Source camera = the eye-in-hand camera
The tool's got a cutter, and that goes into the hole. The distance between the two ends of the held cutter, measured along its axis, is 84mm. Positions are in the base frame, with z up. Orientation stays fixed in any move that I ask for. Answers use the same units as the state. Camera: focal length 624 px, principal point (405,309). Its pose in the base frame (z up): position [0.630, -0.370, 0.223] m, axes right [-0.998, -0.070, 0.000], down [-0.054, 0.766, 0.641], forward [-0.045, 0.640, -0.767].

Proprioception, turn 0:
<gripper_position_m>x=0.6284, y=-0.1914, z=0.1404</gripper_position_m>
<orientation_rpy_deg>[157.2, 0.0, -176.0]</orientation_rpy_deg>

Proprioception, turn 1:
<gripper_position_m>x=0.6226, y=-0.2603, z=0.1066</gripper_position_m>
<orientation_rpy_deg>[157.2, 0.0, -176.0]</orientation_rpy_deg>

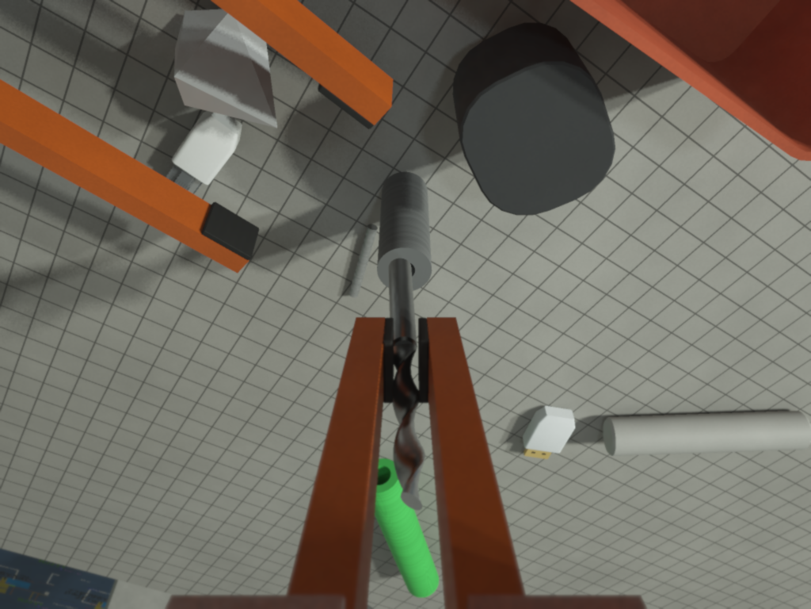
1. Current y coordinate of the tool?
-0.2603 m
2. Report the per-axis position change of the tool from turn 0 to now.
x=-0.0058, y=-0.0689, z=-0.0338
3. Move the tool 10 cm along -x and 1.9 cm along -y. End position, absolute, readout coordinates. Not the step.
x=0.5226, y=-0.2793, z=0.1066
